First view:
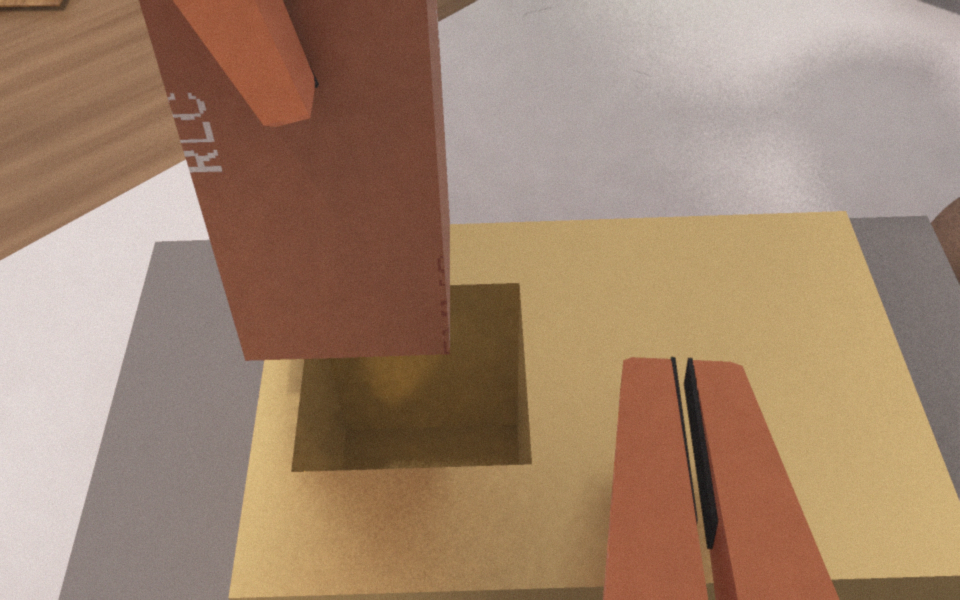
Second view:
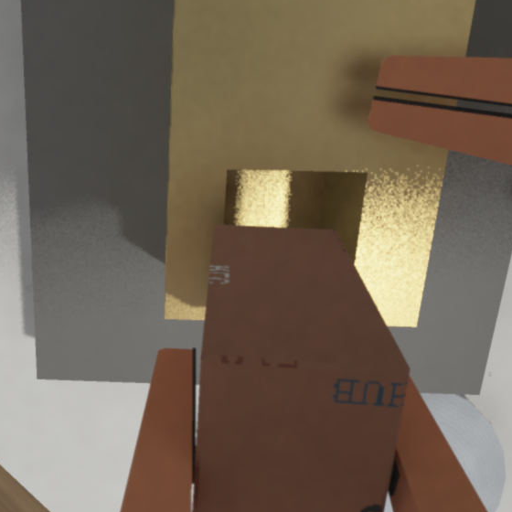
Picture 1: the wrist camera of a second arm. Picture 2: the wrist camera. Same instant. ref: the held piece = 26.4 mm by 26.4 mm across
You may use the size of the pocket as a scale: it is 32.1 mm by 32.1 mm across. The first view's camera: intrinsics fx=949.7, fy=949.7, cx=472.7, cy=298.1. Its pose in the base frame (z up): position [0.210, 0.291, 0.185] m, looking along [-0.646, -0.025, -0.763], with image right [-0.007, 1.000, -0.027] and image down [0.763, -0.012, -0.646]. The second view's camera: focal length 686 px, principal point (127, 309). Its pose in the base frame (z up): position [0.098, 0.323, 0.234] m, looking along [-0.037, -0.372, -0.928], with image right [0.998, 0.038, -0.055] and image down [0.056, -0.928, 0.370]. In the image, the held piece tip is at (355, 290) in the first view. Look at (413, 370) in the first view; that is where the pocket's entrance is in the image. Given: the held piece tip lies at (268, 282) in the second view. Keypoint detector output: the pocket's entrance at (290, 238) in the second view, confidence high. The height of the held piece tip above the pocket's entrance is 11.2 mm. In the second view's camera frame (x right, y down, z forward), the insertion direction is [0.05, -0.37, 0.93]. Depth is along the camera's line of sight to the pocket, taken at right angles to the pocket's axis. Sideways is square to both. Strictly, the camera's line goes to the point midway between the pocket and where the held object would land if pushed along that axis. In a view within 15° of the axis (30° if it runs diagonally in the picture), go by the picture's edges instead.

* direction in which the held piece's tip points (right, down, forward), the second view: [0.14, -0.36, 0.92]

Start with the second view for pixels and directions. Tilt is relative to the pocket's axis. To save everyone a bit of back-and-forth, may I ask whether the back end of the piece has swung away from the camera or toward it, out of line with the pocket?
Toward

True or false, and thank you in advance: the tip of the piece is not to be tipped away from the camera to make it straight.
True
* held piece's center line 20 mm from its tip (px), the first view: (336, 174)
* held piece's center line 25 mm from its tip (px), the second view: (275, 324)
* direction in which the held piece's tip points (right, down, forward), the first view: [0.03, 0.71, 0.70]
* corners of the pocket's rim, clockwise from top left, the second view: (227, 169), (367, 172), (349, 302), (218, 298)
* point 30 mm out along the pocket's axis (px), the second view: (315, 279)
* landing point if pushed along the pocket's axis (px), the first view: (364, 339)
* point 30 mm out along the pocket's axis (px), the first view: (395, 223)

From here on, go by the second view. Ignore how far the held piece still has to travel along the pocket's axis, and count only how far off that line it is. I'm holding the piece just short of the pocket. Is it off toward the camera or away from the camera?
It's off away from the camera.

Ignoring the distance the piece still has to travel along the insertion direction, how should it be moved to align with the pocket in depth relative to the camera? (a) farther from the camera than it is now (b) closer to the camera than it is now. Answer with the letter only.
b
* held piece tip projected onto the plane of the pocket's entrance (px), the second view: (262, 267)
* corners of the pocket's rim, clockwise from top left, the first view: (312, 289), (519, 282), (532, 464), (290, 472)
